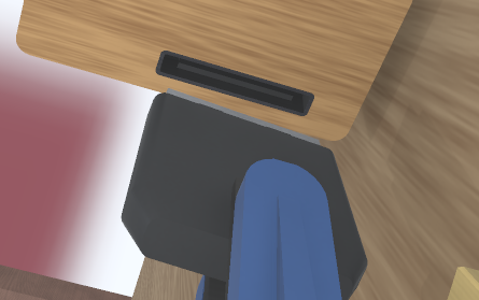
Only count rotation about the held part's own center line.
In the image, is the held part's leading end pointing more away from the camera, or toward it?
Away
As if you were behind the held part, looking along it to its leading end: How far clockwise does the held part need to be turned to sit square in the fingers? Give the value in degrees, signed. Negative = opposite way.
-2.9
